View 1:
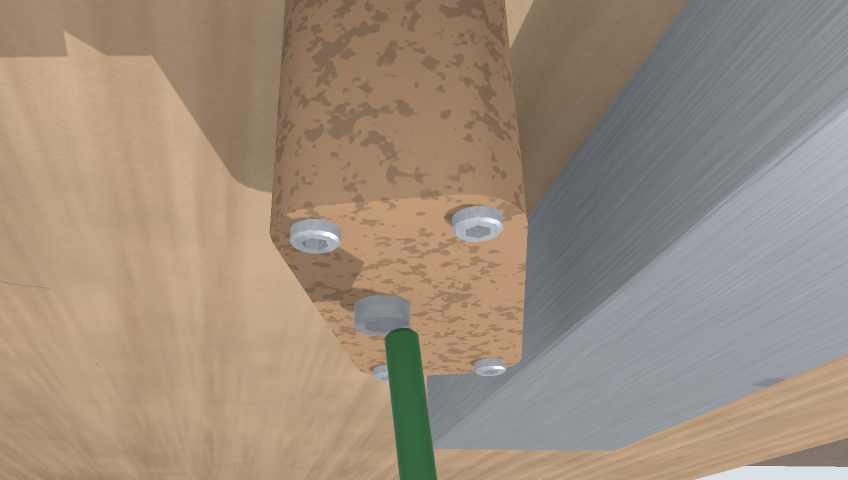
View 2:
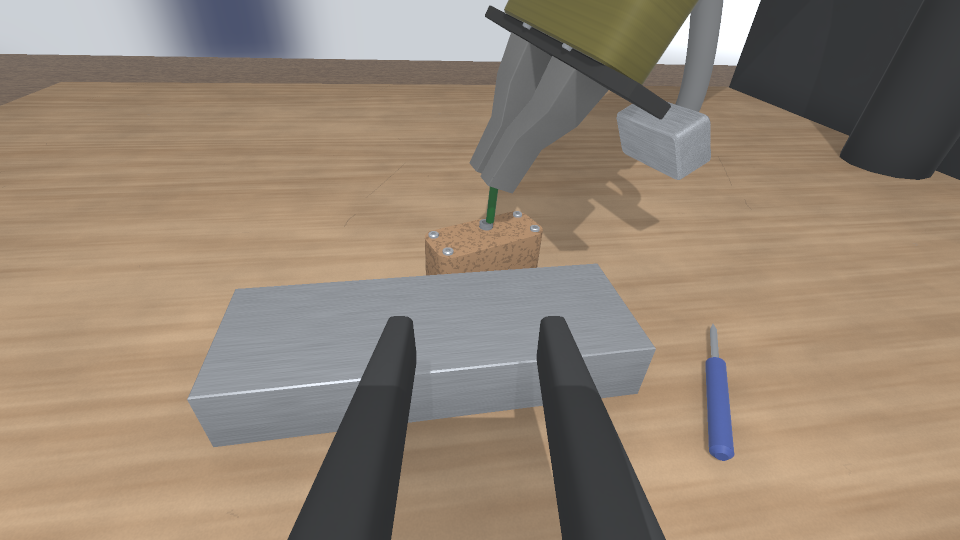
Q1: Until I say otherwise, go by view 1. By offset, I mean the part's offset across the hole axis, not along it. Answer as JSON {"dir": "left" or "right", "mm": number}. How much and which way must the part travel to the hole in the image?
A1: {"dir": "left", "mm": 2.5}
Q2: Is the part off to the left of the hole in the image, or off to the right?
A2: It's off to the right.
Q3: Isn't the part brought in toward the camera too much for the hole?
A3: Yes
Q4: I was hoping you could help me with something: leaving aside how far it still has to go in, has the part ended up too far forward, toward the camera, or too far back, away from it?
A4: forward
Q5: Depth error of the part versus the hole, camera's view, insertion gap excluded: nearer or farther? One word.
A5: nearer
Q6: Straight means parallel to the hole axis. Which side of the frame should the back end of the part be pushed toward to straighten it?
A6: Left
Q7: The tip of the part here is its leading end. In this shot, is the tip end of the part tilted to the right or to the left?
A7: It's tilted to the left.
